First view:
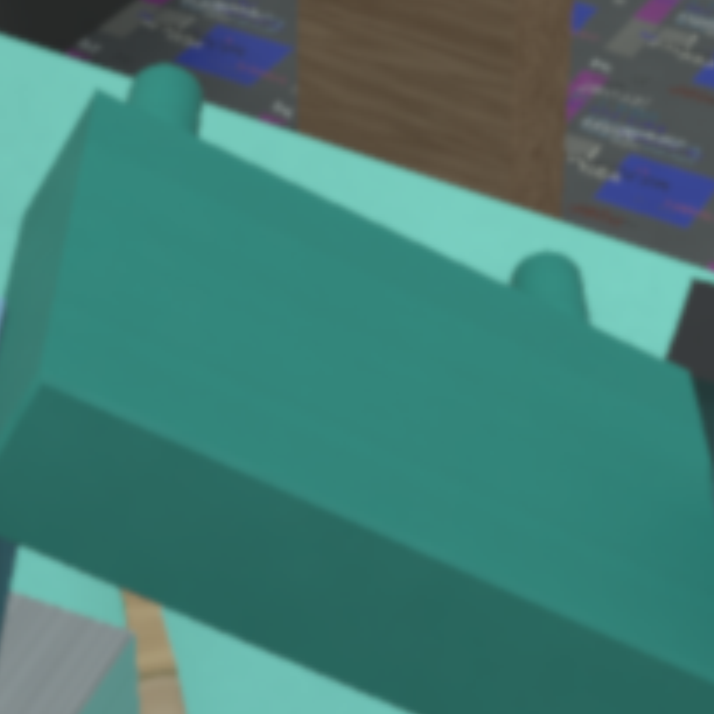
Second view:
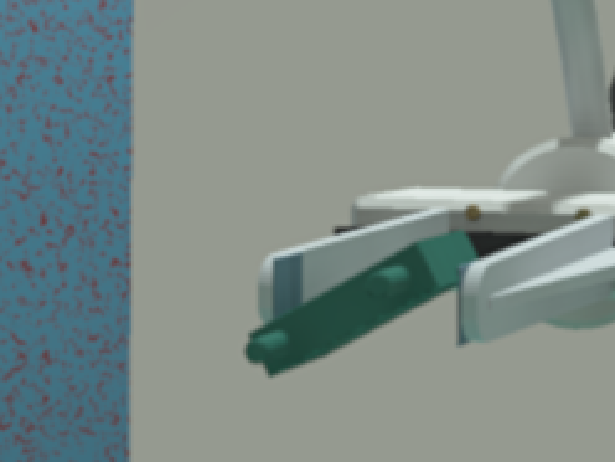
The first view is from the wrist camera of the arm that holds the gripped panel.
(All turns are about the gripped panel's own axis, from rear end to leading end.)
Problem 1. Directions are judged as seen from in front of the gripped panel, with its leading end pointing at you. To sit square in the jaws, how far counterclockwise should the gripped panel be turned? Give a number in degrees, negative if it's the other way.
-29
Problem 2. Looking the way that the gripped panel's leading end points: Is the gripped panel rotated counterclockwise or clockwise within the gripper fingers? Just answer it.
clockwise
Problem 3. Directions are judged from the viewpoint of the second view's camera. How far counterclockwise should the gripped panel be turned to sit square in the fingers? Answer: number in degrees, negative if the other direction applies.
-29
